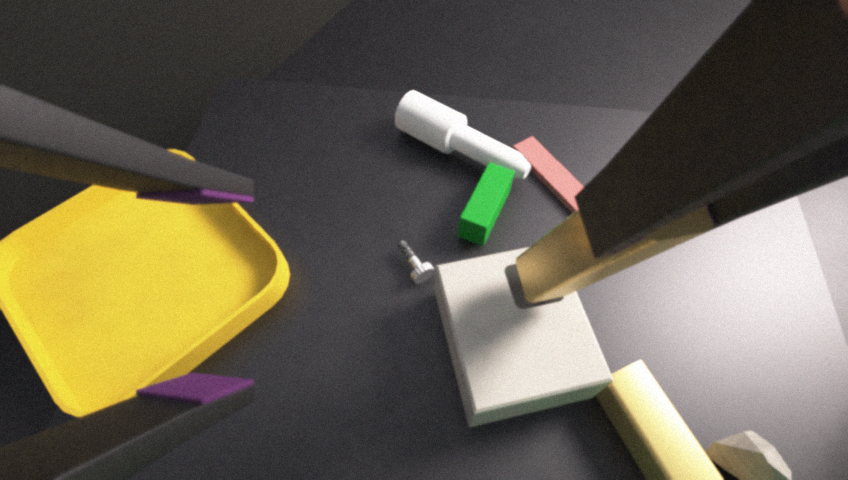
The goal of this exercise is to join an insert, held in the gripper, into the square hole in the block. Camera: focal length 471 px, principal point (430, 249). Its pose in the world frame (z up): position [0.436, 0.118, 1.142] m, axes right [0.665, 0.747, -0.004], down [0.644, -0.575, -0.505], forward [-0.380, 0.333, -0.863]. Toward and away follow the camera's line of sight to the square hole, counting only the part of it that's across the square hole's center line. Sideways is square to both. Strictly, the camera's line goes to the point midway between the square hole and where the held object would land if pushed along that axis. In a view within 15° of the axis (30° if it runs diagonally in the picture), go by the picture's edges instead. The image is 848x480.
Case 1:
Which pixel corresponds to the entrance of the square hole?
(533, 282)
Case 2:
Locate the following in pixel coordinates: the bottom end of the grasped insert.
(542, 275)
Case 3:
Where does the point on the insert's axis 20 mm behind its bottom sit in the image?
(560, 264)
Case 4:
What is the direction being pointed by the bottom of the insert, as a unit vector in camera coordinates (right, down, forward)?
[-0.19, 0.30, 0.93]
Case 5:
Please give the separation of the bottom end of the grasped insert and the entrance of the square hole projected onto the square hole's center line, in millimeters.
16.2
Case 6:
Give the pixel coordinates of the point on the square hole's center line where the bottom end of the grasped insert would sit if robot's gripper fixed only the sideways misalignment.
(539, 268)
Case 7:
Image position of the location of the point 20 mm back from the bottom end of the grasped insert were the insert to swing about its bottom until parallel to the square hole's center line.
(551, 255)
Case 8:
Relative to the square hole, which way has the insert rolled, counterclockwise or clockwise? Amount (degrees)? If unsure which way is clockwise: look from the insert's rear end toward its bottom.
1.8° counterclockwise
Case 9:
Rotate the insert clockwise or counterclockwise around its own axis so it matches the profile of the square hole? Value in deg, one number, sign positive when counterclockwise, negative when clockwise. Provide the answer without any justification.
-1.8
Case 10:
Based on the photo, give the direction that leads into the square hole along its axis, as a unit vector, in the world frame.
[0.00, 0.00, -1.00]
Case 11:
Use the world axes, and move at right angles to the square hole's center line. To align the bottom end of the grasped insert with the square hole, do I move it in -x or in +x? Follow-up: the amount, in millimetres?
3.6 mm -x
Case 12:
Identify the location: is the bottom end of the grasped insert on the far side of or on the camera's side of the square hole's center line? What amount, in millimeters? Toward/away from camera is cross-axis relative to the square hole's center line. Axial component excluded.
3.1 mm to the camera's side
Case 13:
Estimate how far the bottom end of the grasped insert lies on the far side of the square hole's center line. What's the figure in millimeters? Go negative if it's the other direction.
-3.1
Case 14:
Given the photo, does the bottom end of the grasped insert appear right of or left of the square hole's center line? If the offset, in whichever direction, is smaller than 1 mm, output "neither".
right
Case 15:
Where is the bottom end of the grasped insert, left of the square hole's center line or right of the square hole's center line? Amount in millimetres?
2.7 mm right
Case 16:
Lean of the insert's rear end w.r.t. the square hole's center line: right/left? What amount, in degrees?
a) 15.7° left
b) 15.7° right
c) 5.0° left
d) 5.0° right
b
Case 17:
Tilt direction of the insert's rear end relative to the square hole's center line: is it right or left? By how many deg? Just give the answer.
15.7° right
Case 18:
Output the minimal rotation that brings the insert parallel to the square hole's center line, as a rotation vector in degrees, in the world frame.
[0, -17, 0]
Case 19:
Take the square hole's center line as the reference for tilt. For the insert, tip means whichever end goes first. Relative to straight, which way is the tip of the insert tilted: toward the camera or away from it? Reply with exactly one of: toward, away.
away
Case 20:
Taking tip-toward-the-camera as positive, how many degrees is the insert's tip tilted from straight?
-6.1 degrees
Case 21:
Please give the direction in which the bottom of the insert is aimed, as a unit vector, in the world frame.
[-0.29, -0.01, -0.96]
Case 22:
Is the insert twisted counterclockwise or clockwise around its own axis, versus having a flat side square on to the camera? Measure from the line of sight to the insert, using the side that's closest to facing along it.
clockwise
